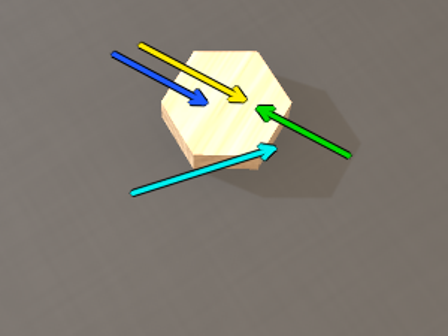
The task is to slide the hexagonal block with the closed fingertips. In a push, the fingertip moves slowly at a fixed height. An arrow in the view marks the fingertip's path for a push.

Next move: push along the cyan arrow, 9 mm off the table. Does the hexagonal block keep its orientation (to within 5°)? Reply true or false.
false

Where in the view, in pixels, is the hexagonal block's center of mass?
(225, 110)

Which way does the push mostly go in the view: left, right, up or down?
right
